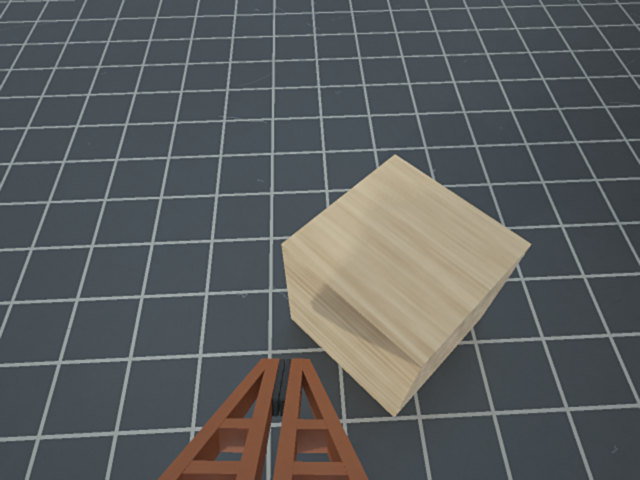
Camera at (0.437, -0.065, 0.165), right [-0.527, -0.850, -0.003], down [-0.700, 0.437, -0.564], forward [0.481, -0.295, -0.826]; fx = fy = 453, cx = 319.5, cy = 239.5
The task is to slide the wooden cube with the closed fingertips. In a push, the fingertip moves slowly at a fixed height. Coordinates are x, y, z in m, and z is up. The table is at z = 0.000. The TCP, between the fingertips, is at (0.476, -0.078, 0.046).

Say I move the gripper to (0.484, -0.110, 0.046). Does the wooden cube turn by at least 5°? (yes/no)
no

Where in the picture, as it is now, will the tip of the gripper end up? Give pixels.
(368, 288)
